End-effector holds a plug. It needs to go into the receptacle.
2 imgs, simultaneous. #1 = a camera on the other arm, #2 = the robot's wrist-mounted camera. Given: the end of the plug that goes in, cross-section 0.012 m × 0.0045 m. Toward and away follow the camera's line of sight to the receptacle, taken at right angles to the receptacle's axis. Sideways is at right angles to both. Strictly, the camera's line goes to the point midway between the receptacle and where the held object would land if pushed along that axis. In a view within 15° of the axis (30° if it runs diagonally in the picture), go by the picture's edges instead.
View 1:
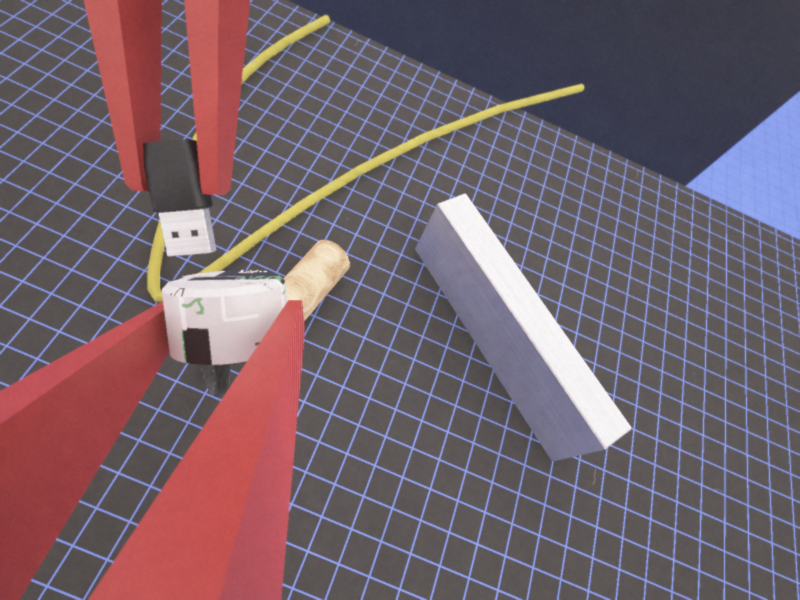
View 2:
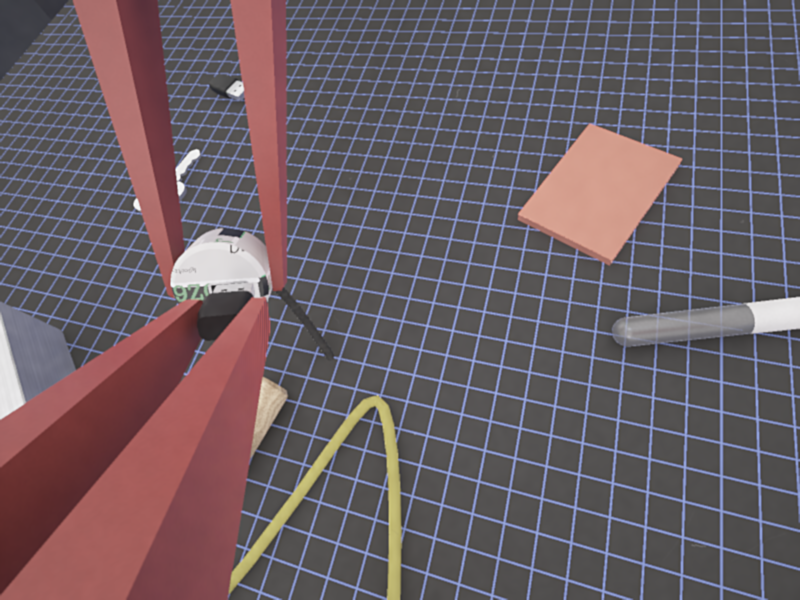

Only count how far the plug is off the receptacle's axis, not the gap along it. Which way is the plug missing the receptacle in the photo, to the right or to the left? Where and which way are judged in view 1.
It's missing it to the left.

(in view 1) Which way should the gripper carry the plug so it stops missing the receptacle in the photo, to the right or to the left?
It should carry it to the right.

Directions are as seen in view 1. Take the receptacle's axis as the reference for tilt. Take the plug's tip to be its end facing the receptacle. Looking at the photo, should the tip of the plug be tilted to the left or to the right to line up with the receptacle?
To the left.

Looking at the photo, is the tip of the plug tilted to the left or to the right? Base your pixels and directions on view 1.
To the right.

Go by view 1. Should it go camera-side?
No.
